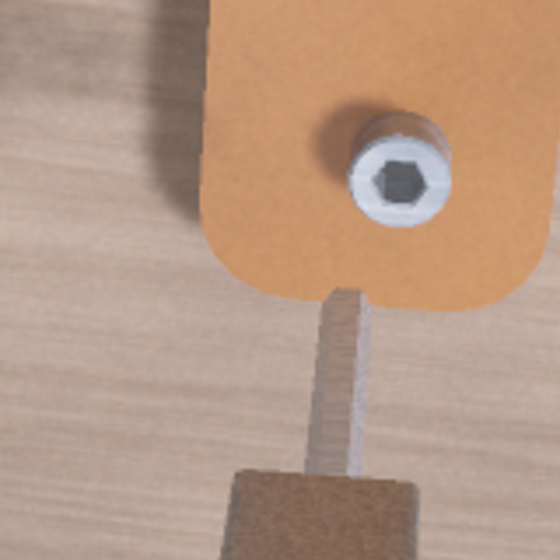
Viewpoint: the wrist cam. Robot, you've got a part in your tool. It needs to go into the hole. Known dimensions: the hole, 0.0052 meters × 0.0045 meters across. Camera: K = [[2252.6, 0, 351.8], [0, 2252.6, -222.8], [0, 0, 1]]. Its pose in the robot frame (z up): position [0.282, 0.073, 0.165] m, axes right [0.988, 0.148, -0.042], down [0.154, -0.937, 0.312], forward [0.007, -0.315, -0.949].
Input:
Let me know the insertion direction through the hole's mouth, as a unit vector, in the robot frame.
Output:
[0.00, 0.00, -1.00]

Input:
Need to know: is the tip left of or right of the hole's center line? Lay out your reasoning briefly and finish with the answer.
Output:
Tip at (347, 304), hole at (399, 183)
Gap along the axis ≈ 18.0 mm
Pushed straight in, it lands at (355, 206)
Its miss has a component of 42.0 px left
Scale that way ≈ 10.2 px/mm
Offset = 42.0 / 10.2 = 4.1 mm
Answer: left

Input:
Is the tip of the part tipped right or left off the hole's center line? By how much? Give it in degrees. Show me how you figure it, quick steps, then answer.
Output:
Tip at (347, 304)
20 mm back along its center line: (334, 455)
If it were straight, that would be at (337, 434)
The difference has a component of 1.5 px left
At about 12.14 px/mm, that's 1.5 / 12.14 = 0.1 mm
Its tail end leans asin(0.1 / 20) = 0° that way
Answer: 0 degrees

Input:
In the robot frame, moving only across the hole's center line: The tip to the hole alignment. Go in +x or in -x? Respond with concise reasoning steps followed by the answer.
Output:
Move right ≈ 4.1 mm, along [1.00, 0.10, 0.00]
Move away from the camera ≈ -2.8 mm, along [0.10, -1.00, 0.00]
x: 4.1 × 1.0 + -2.8 × 0.1 = 3.8 mm
Answer: +x

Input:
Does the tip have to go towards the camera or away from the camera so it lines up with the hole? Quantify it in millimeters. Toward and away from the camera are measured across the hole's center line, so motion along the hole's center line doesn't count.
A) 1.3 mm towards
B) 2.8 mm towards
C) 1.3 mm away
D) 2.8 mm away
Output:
B

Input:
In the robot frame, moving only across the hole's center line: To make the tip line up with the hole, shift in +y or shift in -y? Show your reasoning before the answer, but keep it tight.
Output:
Move right ≈ 4.1 mm, along [1.00, 0.10, 0.00]
Move away from the camera ≈ -2.8 mm, along [0.10, -1.00, 0.00]
y: 4.1 × 0.1 + -2.8 × -1.0 = 3.2 mm
Answer: +y

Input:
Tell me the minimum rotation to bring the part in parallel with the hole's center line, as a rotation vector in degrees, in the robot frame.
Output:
[-6, 0, 0]

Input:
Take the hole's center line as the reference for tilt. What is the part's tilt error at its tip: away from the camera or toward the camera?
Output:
The tip is off by 6° toward the camera.
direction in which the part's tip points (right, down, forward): [0.05, -0.41, 0.91]
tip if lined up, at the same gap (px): (394, 280)
